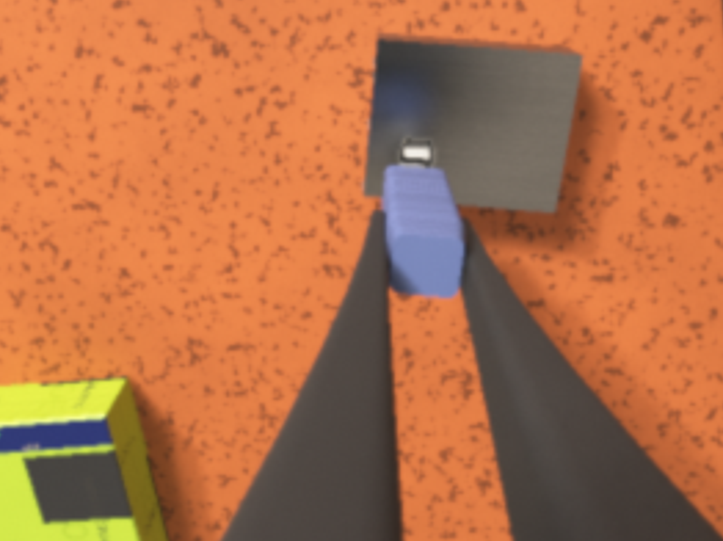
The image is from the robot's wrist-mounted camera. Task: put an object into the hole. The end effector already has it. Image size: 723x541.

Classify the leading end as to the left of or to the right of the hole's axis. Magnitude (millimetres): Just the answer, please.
left, 2.6 mm
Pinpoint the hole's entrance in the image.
(416, 154)
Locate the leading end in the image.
(410, 177)
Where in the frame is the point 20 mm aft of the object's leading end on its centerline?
(415, 206)
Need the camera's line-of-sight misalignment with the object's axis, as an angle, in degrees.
18 deg
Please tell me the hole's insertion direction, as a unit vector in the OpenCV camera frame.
[0.06, -0.30, 0.95]
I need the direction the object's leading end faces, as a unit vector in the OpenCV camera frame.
[0.06, -0.30, 0.95]
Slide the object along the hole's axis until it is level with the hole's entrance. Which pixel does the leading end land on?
(407, 162)
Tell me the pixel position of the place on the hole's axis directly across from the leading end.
(420, 168)
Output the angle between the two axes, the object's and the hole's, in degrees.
0 deg
